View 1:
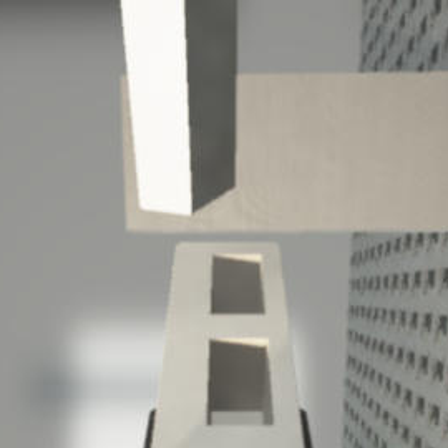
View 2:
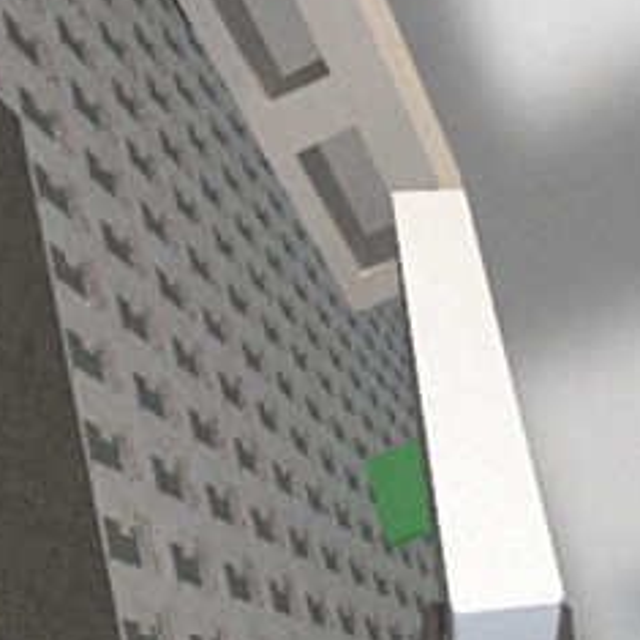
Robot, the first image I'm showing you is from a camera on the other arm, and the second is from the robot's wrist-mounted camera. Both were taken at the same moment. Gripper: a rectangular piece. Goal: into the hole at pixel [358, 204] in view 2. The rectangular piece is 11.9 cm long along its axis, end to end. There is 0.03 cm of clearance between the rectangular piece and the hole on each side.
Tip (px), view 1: [191, 198]
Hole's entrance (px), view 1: [237, 282]
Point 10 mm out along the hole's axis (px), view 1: [237, 255]
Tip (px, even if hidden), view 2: [430, 255]
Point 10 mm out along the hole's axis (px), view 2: [356, 218]
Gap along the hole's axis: 22 mm
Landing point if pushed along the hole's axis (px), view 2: [429, 223]
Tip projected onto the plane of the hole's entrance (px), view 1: [194, 262]

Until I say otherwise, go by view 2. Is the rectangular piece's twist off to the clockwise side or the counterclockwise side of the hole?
clockwise

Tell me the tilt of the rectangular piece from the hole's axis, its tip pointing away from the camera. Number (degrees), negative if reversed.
-10.0

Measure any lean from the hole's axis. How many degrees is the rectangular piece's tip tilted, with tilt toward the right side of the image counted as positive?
-5.6°

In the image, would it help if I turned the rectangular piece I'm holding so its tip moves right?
Yes

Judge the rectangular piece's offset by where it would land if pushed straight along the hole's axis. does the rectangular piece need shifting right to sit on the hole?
no

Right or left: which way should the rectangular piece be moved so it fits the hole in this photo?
left

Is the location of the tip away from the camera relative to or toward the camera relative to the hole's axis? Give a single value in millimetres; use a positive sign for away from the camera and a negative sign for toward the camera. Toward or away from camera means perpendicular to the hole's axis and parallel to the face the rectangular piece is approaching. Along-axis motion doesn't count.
3

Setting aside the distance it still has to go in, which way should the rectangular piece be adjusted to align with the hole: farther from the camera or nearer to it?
Nearer

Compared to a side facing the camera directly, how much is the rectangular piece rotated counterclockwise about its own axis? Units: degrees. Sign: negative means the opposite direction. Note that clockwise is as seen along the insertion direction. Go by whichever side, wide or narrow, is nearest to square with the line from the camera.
-7.3

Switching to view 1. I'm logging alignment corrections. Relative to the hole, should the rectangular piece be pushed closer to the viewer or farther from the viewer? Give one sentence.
It should be pushed closer to the viewer.

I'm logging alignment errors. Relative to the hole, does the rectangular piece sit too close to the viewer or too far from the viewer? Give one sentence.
It sits too far from the viewer.

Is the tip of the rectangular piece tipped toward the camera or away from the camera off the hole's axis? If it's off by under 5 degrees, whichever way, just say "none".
Toward

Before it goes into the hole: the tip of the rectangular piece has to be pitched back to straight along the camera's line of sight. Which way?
Away from the lens
